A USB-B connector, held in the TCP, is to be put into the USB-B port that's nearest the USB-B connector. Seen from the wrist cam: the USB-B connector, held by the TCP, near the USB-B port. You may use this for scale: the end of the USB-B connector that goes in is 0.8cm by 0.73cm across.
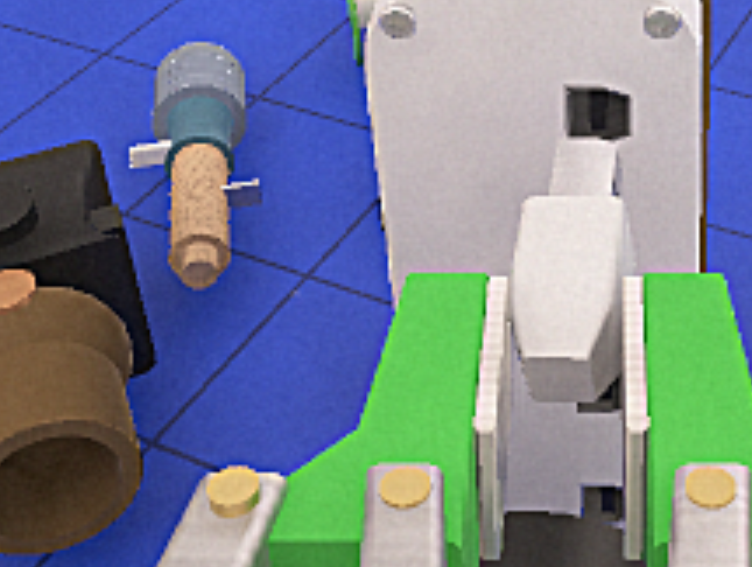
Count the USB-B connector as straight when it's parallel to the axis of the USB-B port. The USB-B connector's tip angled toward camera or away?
toward

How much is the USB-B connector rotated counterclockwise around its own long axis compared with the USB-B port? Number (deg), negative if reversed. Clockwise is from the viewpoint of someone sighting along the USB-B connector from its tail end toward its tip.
6

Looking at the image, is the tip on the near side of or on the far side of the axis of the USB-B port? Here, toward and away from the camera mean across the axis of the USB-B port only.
near side

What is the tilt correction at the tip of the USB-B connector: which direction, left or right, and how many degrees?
Left, 4°

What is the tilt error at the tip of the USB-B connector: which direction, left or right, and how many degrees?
Right, 4°

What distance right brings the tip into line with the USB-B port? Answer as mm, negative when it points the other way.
0.5

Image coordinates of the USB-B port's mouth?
(597, 115)

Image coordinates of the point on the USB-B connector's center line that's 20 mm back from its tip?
(573, 284)

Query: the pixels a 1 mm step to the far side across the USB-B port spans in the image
6.1

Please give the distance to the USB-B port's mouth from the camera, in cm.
19.3 cm

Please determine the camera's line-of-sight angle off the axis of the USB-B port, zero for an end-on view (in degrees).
36

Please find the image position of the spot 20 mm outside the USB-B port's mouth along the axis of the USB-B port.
(592, 212)

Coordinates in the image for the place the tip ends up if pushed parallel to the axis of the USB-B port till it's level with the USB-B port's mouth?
(594, 107)
